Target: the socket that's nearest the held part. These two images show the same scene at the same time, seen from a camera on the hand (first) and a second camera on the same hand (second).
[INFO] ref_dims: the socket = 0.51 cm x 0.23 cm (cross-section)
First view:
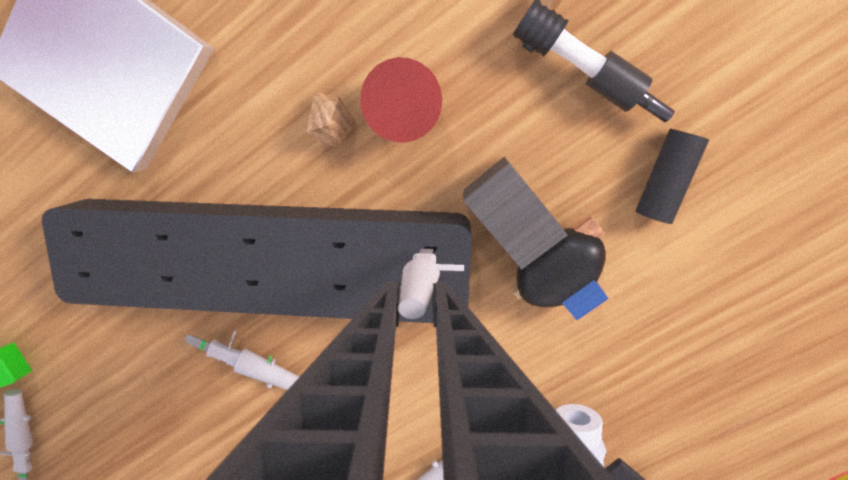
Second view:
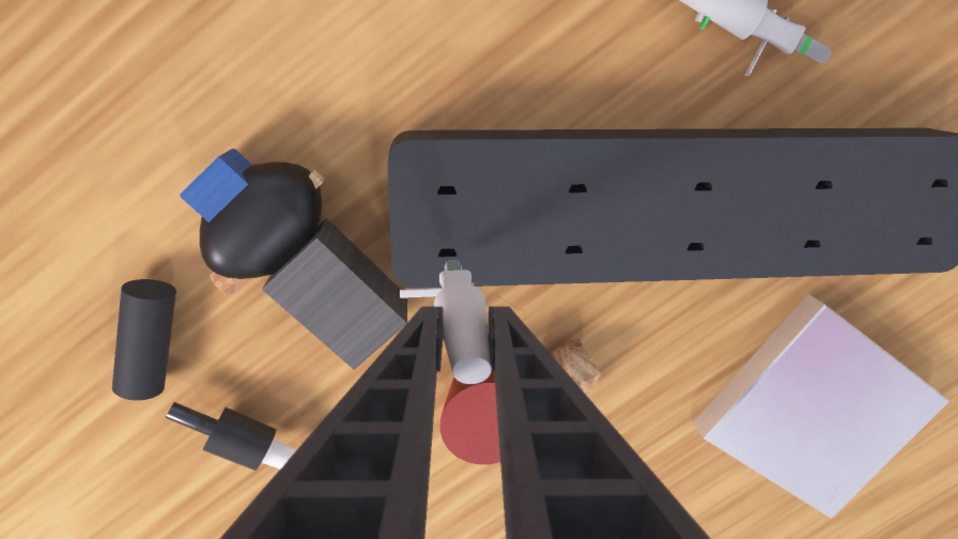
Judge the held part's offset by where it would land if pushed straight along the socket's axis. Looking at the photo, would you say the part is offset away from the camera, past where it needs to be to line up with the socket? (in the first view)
No
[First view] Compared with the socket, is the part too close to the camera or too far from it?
Too close
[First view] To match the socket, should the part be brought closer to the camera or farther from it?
Farther
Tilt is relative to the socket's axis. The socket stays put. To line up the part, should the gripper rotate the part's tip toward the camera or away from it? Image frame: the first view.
Rotate the tip 2° toward the camera.
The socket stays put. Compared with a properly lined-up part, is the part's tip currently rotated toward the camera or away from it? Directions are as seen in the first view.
The tip is rotated 2° away from the camera.
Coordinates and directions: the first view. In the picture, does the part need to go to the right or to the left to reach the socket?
It needs to go to the right.
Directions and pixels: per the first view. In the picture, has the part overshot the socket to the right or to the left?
It has overshot to the left.
